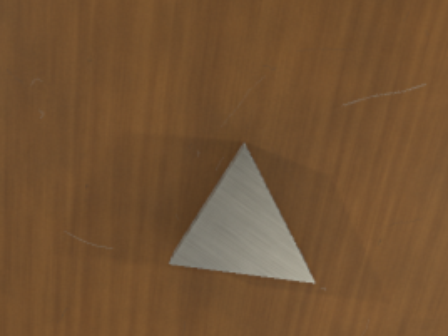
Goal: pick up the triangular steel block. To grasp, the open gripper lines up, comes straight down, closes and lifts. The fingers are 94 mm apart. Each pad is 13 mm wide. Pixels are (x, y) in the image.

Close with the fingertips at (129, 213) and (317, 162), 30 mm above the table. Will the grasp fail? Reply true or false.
true
